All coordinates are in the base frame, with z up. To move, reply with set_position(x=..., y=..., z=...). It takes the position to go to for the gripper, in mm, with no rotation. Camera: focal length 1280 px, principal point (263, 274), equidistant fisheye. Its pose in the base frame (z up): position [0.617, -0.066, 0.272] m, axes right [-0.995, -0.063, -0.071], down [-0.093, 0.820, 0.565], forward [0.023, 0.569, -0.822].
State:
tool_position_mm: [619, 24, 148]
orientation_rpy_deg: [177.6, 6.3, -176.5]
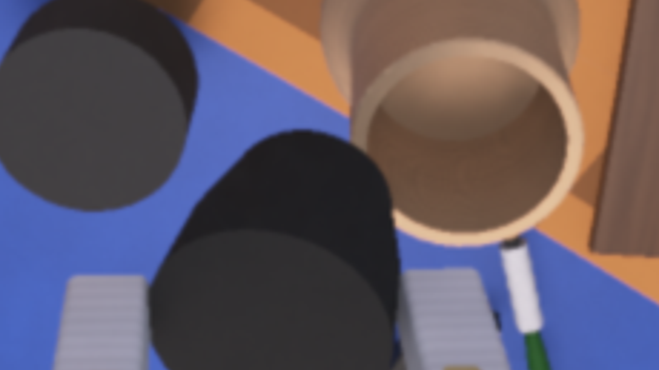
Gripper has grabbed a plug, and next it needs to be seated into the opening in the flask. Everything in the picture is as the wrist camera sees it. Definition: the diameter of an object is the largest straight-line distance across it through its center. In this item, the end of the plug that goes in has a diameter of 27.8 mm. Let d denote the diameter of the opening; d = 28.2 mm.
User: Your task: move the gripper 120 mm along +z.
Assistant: set_position(x=619, y=24, z=268)
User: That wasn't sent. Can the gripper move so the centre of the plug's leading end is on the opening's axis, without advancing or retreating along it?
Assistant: set_position(x=598, y=19, z=148)
